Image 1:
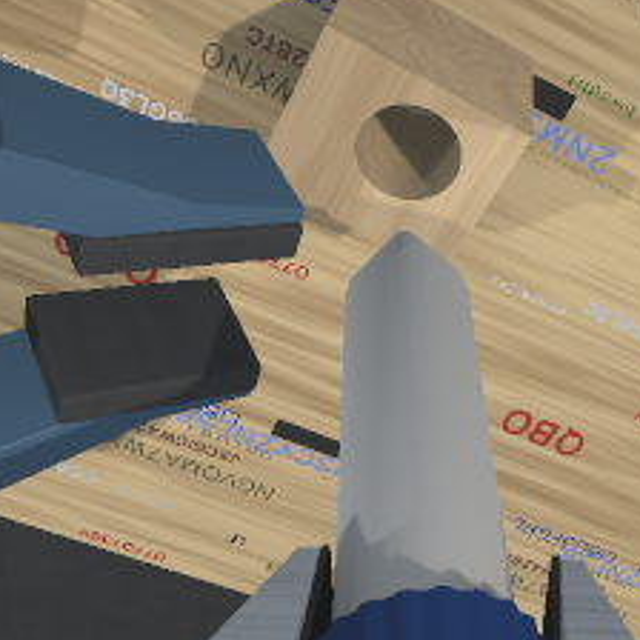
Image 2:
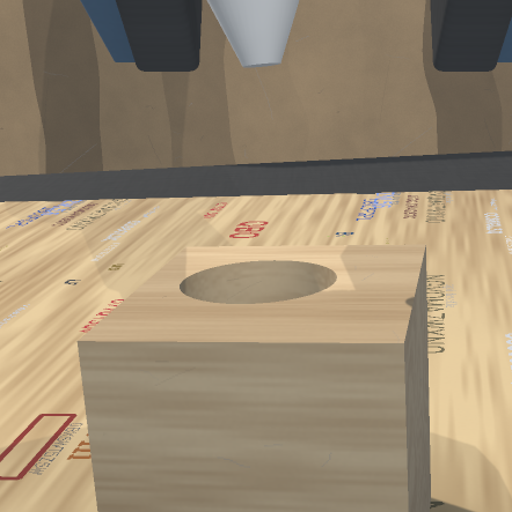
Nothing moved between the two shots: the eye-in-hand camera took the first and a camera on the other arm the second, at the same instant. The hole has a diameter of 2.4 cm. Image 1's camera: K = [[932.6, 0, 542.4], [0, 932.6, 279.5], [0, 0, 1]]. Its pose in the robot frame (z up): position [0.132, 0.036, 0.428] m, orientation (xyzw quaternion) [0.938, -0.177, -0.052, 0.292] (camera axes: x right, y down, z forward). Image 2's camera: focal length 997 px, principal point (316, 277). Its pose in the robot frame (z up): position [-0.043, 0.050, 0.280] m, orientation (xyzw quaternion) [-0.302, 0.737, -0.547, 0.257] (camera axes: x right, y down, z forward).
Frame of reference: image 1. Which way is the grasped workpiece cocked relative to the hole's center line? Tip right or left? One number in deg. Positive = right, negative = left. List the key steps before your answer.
Tip at (404, 242)
50 mm back along its center line: (414, 413)
If it were straight, that would be at (367, 415)
The difference has a component of 45.1 px right
At about 6.49 px/mm, that's 45.1 / 6.49 = 6.9 mm
Its rear end leans asin(6.9 / 50) = 8° that way, so its tip points left
Answer: -8
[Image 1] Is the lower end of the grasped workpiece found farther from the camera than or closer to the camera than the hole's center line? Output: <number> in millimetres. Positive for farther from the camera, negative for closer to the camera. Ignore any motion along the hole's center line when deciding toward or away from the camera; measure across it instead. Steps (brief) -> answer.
Image 1: tip at (404, 242), hole at (408, 153)
Image 2: tip at (261, 65), hole at (258, 280)
Let g be the gap along the axis, d the offset away from image 1's camera, and s the offset to the right in image 1
s ≈ 3.4 mm
In image 1 it looks 17.3 mm out along the axis: 0.47 g + 0.88 d - 0.02 s = 17.3
In image 2 it looks 31.7 mm out along the axis: 0.96 g + 0.01 d + 0.27 s = 31.7
Solving: g = 32.0 mm, d = 2.6 mm
Answer: 2.6
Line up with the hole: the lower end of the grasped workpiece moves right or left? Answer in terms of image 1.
Left
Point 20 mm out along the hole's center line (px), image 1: (397, 197)
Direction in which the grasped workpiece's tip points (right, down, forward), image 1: [-0.15, -0.56, 0.81]
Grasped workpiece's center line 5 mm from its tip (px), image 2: (258, 30)
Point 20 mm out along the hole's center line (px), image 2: (249, 150)
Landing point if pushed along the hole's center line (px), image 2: (274, 273)
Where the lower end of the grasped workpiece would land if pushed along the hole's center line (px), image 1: (420, 167)
